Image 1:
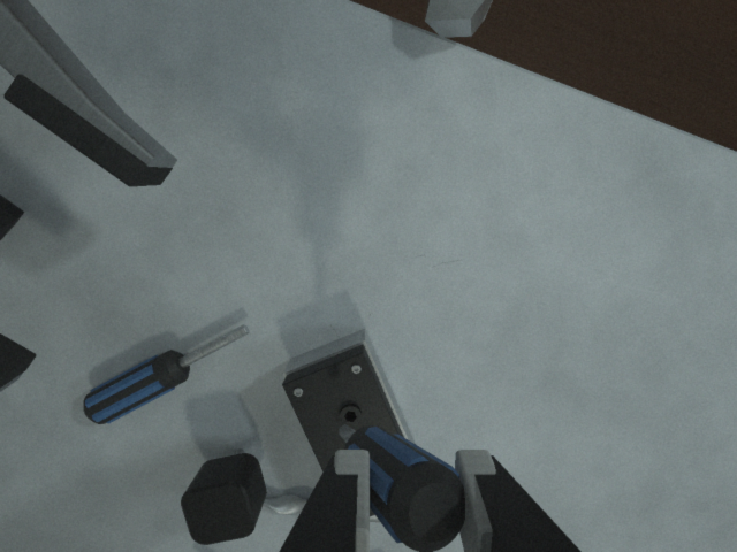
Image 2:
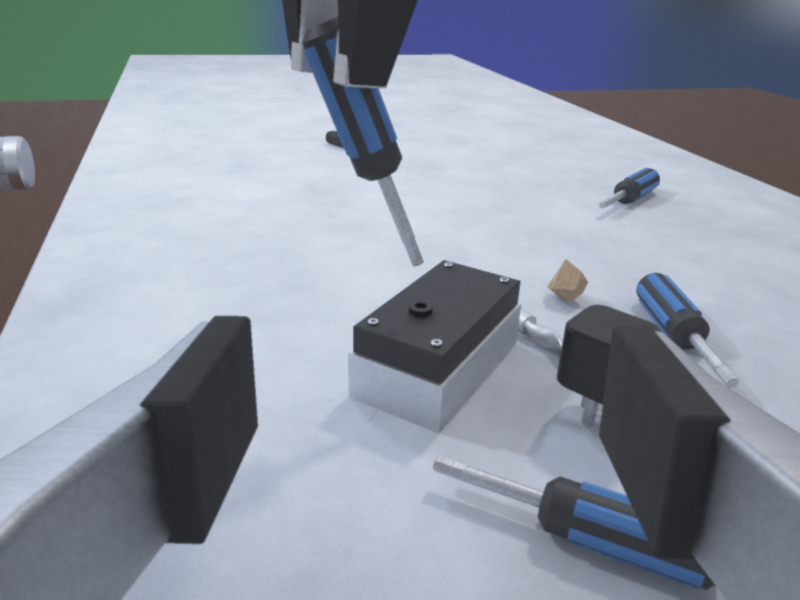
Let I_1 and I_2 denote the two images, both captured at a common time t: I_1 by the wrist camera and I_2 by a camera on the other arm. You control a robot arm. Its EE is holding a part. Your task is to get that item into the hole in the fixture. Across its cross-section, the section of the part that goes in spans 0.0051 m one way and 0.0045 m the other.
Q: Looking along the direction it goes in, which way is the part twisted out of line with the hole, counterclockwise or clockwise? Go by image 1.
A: It's twisted 23° clockwise out of line.

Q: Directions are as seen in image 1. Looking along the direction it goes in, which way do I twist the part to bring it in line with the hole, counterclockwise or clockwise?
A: Twist it 23° counterclockwise.

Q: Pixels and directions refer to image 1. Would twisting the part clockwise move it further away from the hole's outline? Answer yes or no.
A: Yes

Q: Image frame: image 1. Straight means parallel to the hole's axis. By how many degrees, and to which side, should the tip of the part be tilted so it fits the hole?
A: 13° to the right

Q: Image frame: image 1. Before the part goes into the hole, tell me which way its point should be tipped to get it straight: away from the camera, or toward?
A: Toward

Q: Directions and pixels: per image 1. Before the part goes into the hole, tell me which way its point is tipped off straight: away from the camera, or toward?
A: Away

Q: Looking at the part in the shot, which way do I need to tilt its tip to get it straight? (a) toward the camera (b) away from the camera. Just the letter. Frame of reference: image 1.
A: a

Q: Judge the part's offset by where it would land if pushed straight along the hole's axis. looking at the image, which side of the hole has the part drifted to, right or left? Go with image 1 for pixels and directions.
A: left

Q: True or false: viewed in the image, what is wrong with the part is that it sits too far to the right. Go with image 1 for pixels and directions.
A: False

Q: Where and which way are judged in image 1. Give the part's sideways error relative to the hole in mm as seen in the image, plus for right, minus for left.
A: -1.8 mm

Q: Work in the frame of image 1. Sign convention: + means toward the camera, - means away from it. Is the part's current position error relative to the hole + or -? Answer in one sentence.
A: The error is +.

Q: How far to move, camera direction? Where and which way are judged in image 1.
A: 3.4 mm away from the camera.

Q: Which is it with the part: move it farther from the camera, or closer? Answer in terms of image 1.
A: Move it farther from the camera, 3.4 mm.
